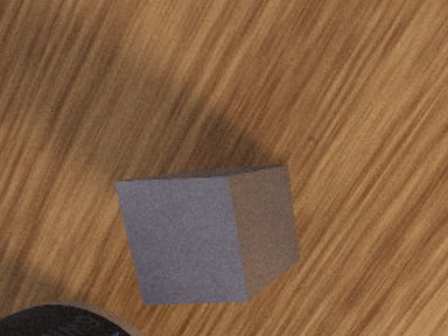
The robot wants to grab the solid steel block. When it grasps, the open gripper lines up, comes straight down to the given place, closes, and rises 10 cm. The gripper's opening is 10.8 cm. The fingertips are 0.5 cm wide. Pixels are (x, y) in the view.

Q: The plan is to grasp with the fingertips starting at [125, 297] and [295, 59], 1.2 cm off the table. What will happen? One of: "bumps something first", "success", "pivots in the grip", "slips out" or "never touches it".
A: slips out
